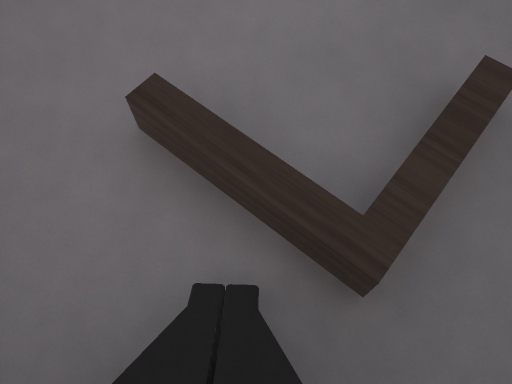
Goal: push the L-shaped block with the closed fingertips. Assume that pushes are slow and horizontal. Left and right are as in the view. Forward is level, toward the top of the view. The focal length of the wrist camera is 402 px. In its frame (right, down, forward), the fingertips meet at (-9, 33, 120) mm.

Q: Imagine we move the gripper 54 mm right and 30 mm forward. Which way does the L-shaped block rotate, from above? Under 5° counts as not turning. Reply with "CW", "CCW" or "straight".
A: CCW

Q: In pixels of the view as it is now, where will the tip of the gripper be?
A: (392, 208)

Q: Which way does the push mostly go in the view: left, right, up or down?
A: right

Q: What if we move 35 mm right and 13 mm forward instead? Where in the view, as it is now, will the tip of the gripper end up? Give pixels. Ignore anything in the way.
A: (339, 259)

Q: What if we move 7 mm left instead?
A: (203, 301)
